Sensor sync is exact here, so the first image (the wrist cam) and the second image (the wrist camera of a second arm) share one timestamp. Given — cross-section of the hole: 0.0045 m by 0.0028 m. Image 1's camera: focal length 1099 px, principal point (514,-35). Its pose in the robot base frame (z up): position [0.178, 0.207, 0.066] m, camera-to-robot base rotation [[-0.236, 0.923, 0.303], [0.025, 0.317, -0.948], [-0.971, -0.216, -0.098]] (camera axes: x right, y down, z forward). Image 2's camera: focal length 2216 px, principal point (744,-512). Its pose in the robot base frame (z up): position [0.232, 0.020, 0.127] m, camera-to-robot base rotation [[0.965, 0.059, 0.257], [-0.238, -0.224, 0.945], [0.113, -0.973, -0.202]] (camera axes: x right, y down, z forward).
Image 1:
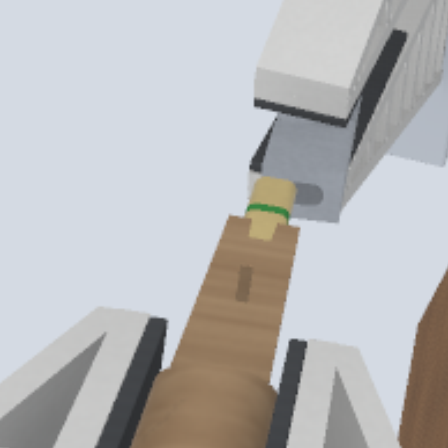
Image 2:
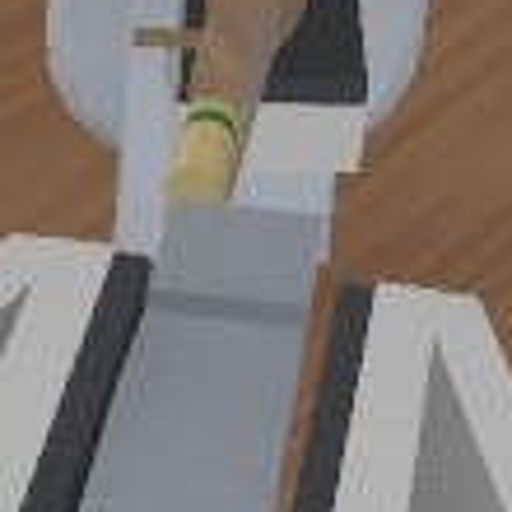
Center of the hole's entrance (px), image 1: (301,193)
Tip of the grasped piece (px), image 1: (275,187)
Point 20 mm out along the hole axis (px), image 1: (265,345)
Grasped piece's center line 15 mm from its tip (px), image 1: (243,299)
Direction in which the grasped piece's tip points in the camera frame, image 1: [-0.01, -0.45, 0.89]
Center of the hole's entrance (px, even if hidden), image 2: (237,292)
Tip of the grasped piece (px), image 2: (191,205)
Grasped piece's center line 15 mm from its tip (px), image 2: (234,55)
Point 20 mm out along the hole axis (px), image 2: (285,87)
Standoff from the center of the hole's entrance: 2.8 mm
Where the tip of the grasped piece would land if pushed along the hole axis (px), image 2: (181,238)
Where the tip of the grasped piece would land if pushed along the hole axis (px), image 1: (280,169)
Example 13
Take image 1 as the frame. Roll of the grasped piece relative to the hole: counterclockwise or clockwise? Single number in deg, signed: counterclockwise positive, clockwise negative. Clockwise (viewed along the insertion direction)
-3.3
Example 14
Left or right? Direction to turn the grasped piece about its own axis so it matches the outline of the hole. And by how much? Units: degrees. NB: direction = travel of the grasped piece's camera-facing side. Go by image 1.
3.3° left
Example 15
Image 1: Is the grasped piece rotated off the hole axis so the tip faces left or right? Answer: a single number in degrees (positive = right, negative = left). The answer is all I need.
+0.7
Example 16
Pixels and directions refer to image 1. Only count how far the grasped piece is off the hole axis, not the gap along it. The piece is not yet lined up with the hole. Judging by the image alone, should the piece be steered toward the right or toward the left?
Toward the right
